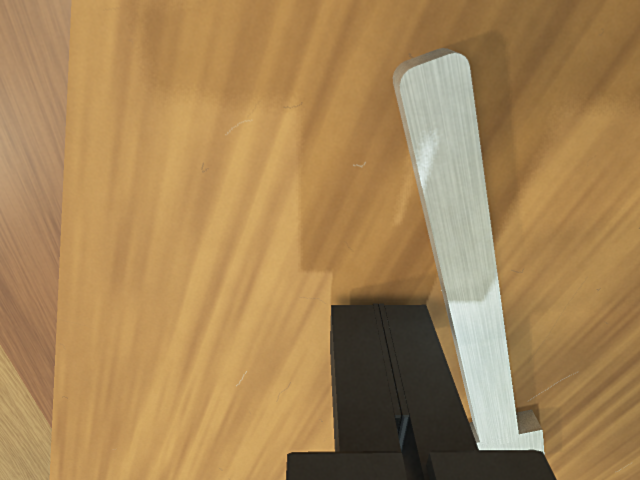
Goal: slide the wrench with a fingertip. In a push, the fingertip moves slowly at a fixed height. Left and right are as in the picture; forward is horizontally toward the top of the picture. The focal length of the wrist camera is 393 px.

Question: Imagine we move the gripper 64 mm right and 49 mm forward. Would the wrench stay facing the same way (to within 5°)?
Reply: No.

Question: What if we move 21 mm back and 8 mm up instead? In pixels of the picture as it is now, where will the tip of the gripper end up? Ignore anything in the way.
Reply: [374, 385]
